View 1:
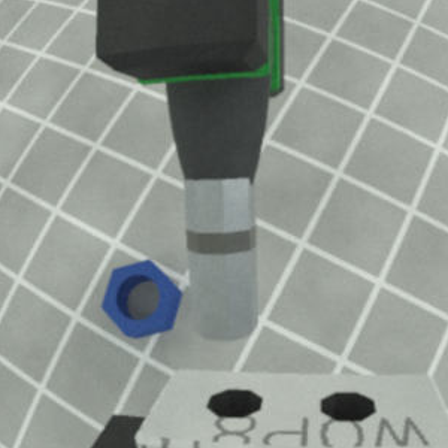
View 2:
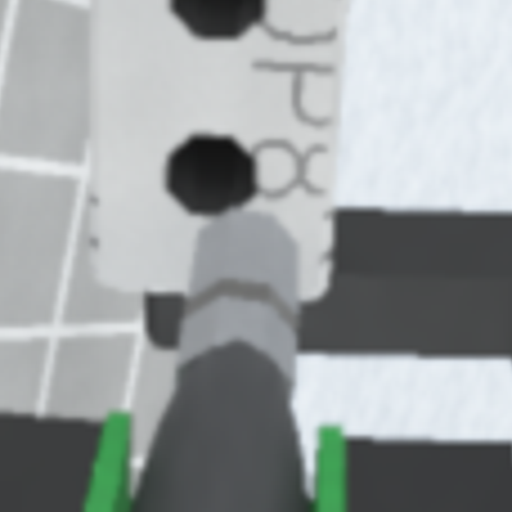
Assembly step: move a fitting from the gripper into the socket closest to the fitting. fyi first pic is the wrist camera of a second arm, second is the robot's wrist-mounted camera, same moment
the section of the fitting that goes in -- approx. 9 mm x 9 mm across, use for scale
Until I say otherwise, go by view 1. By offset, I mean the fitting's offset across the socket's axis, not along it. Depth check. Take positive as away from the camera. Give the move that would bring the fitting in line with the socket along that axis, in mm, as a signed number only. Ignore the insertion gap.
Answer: +4.0
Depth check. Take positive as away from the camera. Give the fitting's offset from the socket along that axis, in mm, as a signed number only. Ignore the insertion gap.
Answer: -4.0
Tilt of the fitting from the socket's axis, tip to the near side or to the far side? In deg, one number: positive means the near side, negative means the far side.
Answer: 0
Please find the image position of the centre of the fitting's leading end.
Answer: (226, 329)
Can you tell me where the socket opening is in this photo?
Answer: (234, 402)
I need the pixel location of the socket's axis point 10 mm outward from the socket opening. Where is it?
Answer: (231, 349)
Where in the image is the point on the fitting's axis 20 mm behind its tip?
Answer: (219, 191)
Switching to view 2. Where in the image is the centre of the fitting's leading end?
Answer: (245, 253)
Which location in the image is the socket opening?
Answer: (211, 176)
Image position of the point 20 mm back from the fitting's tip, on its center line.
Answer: (233, 382)
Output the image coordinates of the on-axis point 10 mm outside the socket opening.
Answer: (204, 224)
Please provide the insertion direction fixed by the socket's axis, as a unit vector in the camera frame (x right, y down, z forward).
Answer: [0.07, -0.33, 0.94]
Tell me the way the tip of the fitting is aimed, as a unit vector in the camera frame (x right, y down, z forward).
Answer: [0.07, -0.33, 0.94]
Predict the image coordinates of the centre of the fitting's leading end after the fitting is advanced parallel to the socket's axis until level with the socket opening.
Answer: (252, 176)
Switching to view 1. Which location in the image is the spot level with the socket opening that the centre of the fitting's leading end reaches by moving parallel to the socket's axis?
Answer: (231, 416)
